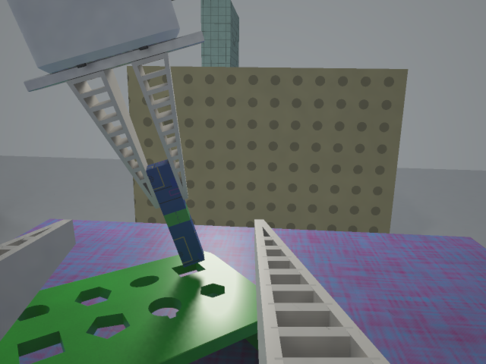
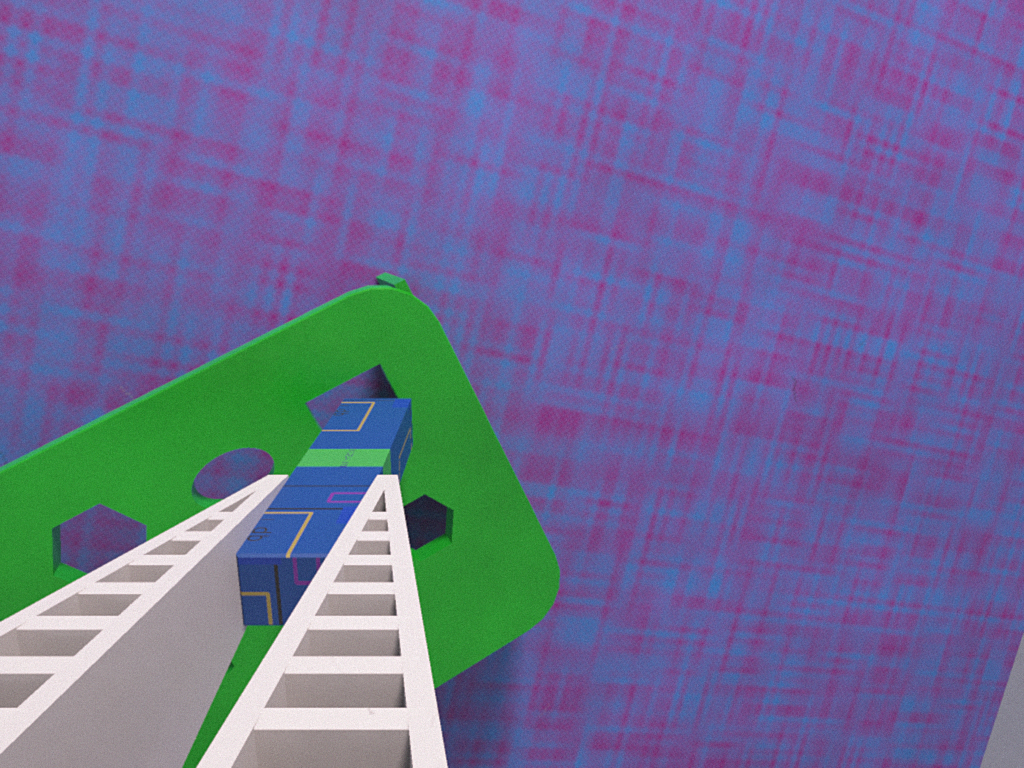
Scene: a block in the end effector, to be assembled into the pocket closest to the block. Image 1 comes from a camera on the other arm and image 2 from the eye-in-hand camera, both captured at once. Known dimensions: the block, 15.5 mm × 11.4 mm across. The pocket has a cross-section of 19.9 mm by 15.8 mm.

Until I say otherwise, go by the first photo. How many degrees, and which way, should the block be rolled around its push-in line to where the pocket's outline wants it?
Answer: 25° counterclockwise.
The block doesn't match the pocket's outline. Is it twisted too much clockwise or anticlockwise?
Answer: clockwise
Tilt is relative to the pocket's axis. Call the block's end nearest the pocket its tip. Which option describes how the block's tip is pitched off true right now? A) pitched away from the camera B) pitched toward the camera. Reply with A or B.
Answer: A
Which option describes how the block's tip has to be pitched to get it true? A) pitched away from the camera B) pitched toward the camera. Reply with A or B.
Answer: B
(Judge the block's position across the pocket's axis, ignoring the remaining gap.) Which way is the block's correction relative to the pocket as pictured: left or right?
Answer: Left
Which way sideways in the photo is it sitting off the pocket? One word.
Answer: right
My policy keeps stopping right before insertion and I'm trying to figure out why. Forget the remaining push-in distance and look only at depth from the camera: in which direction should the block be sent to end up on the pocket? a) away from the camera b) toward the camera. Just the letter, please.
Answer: a
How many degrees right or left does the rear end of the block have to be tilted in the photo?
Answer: 17° right.
